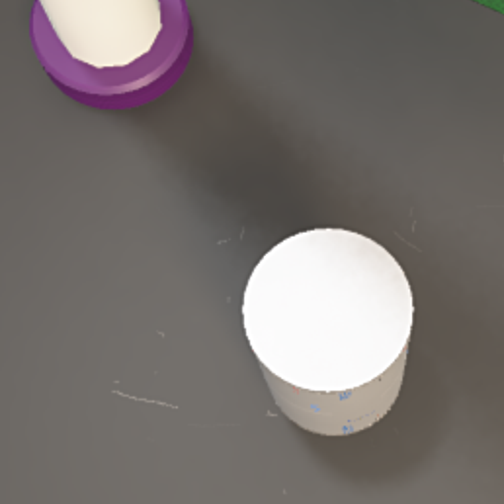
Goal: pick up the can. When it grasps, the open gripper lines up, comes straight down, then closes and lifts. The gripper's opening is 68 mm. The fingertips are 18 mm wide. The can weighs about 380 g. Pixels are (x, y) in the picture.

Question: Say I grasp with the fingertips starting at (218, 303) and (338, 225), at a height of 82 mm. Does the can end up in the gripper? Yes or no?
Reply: No
